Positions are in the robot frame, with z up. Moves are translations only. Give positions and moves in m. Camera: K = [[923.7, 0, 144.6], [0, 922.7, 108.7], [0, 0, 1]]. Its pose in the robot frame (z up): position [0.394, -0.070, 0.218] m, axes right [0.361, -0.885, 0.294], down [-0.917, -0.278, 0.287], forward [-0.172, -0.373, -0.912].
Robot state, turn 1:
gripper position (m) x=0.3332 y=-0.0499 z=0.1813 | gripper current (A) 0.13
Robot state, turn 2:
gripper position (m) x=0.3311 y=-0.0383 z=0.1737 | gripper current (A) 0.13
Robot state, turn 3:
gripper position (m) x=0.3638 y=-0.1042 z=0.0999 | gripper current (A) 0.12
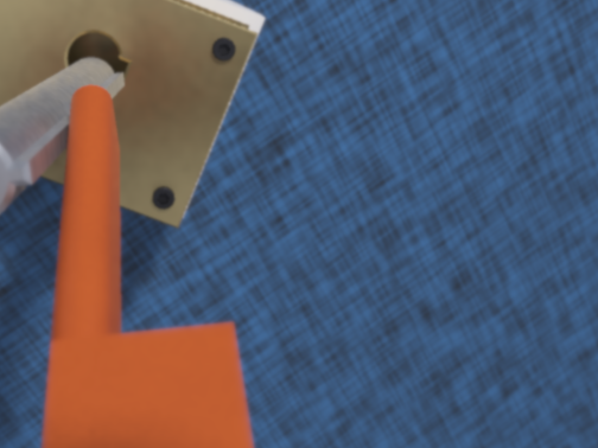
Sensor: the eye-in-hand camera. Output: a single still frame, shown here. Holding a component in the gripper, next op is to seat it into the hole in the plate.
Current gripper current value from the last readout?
0.12 A
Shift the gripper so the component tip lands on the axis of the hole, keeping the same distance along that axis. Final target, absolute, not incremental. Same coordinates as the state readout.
x=0.3663 y=-0.1028 z=0.0994
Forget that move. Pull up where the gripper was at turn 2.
x=0.3311 y=-0.0383 z=0.1737
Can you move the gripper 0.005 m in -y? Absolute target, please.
x=0.3638 y=-0.1092 z=0.0999
